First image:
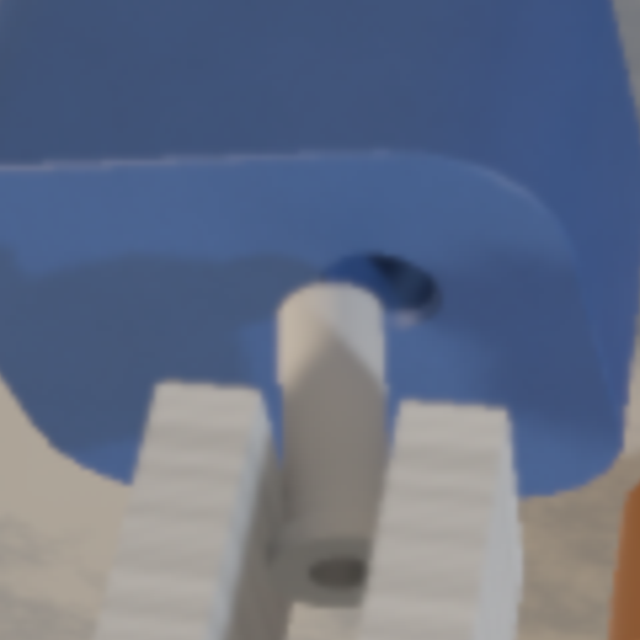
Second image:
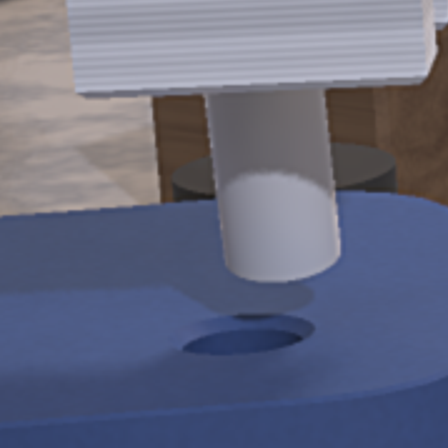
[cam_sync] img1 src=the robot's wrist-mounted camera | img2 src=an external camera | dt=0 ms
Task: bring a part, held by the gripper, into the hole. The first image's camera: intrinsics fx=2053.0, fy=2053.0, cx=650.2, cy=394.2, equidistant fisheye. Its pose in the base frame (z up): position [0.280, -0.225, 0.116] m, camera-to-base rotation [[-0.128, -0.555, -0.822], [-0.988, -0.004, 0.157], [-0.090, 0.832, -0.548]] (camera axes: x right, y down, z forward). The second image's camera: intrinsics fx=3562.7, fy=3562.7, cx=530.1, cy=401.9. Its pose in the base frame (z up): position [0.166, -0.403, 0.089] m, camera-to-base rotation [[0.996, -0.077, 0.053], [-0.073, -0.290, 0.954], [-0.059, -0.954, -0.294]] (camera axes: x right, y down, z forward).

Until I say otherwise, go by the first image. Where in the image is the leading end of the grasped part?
(330, 314)

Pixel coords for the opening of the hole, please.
(381, 291)

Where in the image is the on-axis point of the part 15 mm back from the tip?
(337, 488)

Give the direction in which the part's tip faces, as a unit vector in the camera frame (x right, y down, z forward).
[-0.12, -0.83, 0.55]

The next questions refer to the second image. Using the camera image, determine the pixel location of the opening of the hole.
(241, 333)

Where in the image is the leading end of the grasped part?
(282, 255)

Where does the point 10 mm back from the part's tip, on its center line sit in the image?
(266, 115)

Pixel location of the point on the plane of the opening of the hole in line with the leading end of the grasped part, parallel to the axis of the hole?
(288, 320)

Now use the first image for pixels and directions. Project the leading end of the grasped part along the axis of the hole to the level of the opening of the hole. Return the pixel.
(341, 267)

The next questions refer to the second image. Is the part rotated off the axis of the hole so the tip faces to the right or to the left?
right

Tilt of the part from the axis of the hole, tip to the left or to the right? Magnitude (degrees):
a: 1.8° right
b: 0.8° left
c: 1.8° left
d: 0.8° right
a

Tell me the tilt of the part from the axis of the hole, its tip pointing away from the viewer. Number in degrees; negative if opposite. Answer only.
11.8

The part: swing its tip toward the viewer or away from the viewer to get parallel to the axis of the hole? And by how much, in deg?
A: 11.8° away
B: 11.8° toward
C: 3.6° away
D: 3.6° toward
B

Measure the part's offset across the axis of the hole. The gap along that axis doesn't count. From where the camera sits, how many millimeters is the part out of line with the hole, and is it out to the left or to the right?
3 mm, to the right

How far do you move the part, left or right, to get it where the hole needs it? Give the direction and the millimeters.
3 mm left

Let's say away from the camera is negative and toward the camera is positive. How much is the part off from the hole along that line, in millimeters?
-2 mm

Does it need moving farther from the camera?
No.

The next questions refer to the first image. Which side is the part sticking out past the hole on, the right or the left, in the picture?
left
